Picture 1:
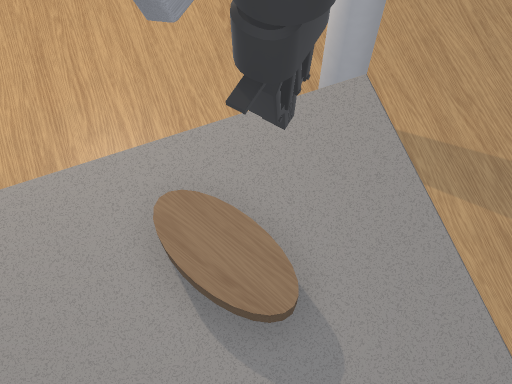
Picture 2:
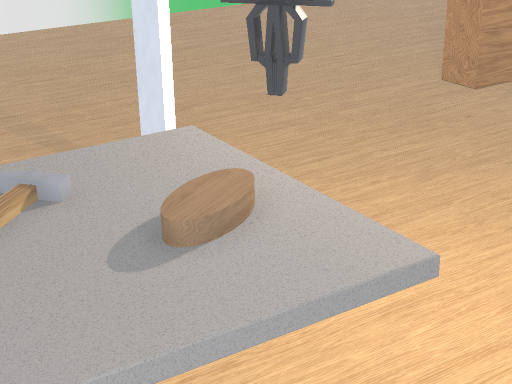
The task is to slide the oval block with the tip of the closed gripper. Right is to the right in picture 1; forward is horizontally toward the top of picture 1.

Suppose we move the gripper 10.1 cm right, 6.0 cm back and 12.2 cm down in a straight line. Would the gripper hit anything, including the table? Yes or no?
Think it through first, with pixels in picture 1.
Path of the gripper's tip: (278, 116) to (379, 232)
Height above the table: 16.9 cm to 4.7 cm
Nothing is in the way.
Answer: No
